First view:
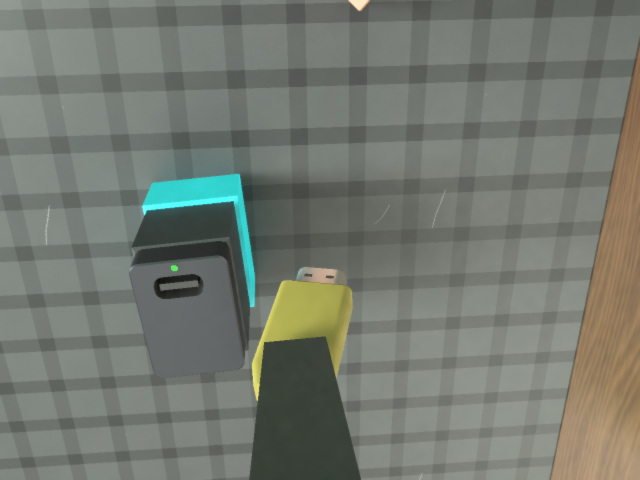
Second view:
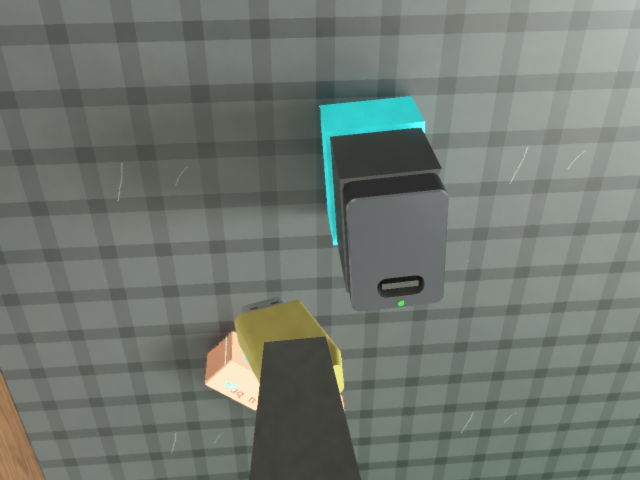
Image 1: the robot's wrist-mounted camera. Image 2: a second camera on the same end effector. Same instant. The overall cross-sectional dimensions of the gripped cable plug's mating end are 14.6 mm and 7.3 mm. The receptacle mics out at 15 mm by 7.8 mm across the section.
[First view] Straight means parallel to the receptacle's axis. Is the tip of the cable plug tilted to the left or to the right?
The tip is tilted to the right.
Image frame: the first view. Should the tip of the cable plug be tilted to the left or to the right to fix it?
The tip should be tilted to the left.
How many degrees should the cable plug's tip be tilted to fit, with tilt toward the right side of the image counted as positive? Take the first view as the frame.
-15°
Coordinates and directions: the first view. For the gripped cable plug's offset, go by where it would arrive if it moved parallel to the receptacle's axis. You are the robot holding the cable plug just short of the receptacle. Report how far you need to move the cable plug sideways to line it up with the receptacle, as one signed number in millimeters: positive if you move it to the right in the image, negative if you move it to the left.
-43.0 mm
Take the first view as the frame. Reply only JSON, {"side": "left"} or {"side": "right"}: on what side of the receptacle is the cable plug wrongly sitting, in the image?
{"side": "right"}
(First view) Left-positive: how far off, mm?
-43.0 mm
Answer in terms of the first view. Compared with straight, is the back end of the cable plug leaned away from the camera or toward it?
Away from the camera
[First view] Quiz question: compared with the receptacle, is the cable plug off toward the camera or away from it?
Toward it
